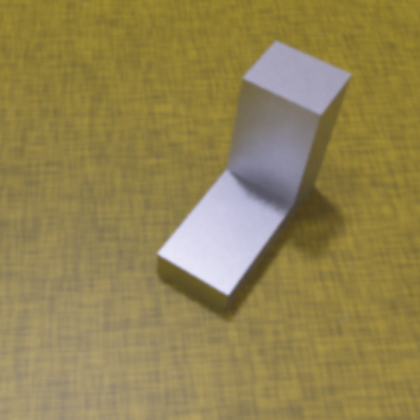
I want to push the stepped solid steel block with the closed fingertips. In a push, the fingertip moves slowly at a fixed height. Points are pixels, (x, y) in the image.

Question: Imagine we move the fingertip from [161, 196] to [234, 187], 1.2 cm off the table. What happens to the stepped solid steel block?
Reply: It slides, and turns counterclockwise by about 15° (seen from above).
